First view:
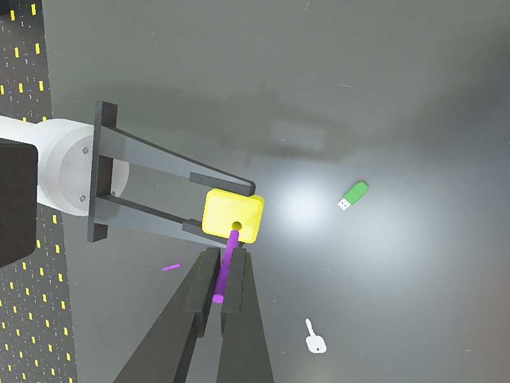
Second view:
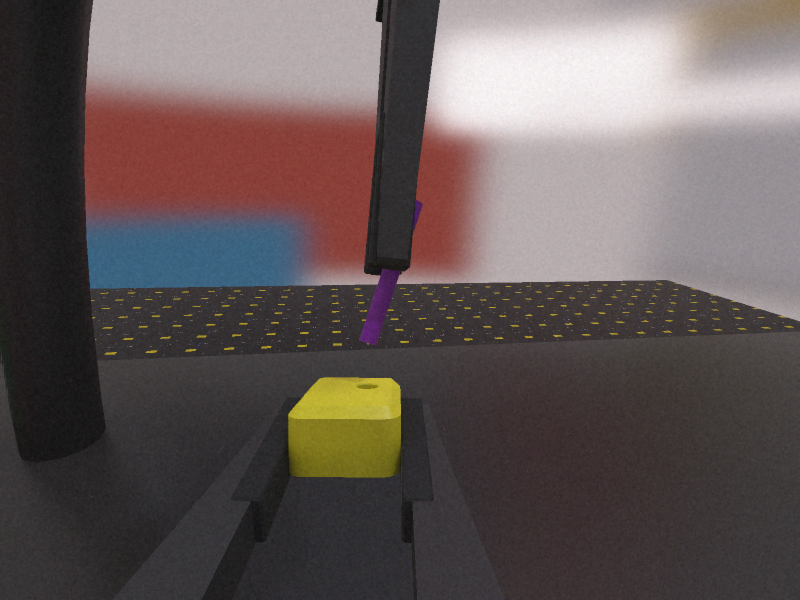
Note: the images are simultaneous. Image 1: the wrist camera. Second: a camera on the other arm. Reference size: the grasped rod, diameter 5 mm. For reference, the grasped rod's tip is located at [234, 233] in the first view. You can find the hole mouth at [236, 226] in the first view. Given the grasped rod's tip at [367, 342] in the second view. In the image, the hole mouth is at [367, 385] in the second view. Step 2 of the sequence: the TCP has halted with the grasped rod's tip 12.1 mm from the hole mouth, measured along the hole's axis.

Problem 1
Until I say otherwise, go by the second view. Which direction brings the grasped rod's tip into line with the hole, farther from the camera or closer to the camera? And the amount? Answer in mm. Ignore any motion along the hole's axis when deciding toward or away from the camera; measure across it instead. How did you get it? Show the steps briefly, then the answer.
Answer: The second view: leading end at [367, 342], hole at [367, 385]
The first view: leading end at [234, 233], hole at [236, 226]
Let g be the gap along the axis, d the offset away from the second view's camera, and s the offset to the right in the second view
s ≈ 0.0 mm
In the second view it looks 12.0 mm out along the axis: 0.97 g + 0.25 d = 12.0
In the first view it looks 1.2 mm across the axis (right is positive): 0.91 d + 0.42 s = 1.2
Solving: g = 12.0 mm, d = 1.3 mm
So: Closer, 1.3 mm
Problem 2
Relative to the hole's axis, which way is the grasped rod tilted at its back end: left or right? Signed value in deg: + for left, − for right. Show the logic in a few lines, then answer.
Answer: Leading end at [367, 342]
20 mm back along its center line: [390, 275]
If it were straight, that would be at [367, 271]
The difference has a component of 22.5 px right
At about 3.56 px/mm, that's 22.5 / 3.56 = 6.3 mm
Its back end leans asin(6.3 / 20) = 18° that way, so its leading end points left
So: -18
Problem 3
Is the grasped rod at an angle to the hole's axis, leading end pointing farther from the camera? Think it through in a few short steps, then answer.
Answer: If it were straight, the grasped rod would be seen about 82° from end-on
It's seen about 86° from end-on
Its back end leans 86 - 82 = 4° farther from the camera, so its leading end points closer to the camera
So: No
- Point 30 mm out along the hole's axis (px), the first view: [224, 245]
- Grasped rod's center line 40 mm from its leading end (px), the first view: [218, 294]
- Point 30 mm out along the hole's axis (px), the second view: [367, 278]
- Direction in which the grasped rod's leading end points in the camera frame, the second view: [-0.32, 0.95, -0.02]
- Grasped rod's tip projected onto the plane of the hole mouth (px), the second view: [367, 384]
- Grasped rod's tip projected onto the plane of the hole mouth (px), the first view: [238, 226]
